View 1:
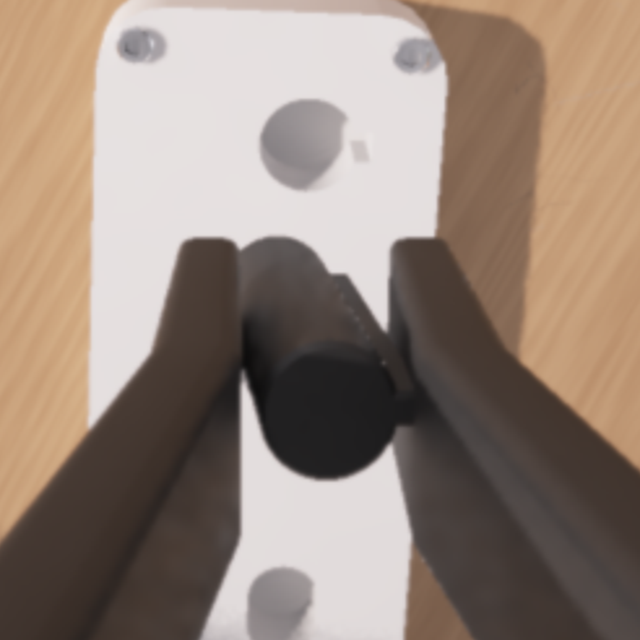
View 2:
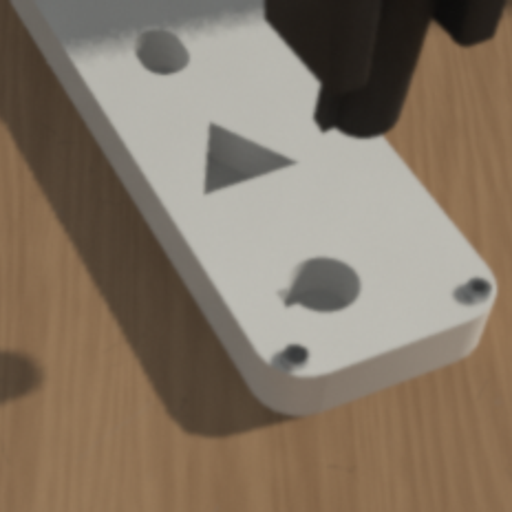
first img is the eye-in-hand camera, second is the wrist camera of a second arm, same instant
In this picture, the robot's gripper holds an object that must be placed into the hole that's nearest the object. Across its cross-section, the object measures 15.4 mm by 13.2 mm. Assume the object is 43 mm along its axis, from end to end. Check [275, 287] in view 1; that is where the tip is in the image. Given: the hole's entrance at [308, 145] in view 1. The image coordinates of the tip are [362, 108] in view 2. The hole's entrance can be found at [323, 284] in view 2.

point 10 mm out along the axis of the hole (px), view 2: [330, 245]

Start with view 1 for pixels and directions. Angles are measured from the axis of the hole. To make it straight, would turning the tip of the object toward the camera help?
Yes

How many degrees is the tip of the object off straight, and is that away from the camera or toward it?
10°, away from the camera
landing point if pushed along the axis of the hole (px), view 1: [267, 183]

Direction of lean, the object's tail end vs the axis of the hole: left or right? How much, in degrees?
6° right
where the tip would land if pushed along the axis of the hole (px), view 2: [334, 254]
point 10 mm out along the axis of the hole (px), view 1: [312, 170]

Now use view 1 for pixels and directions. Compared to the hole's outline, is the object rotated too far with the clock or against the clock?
against
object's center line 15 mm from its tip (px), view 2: [380, 42]

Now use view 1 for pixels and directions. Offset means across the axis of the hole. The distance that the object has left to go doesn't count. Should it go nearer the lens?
Yes

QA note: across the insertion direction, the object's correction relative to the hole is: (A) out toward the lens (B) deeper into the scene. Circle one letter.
A
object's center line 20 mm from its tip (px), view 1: [297, 336]

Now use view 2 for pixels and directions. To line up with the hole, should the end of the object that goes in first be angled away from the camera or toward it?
toward
